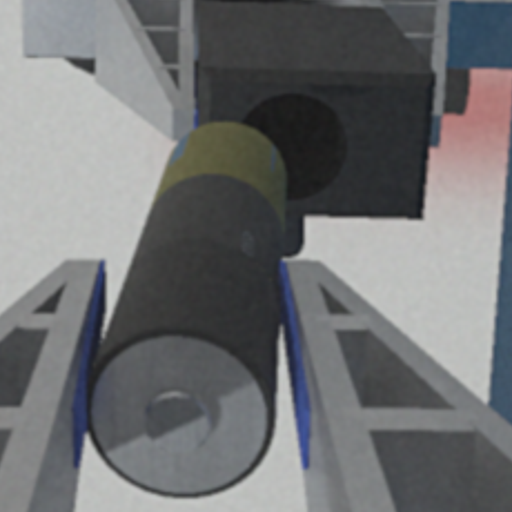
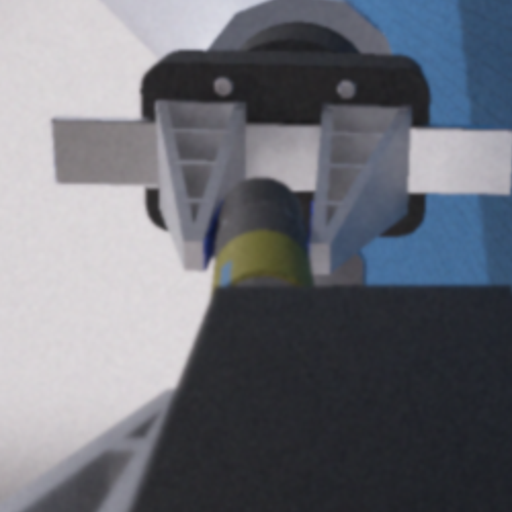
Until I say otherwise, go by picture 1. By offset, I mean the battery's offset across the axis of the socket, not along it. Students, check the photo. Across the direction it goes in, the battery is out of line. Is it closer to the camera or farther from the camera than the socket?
Closer

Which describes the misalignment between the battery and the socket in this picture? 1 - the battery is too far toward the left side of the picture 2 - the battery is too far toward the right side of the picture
1

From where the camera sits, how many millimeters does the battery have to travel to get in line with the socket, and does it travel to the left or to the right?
11.2 mm, to the right

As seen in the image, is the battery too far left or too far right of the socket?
Too far left

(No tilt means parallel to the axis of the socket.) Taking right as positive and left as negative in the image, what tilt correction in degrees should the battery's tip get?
-5°

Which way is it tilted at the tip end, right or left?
right

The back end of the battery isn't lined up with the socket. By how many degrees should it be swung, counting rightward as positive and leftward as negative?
+5°
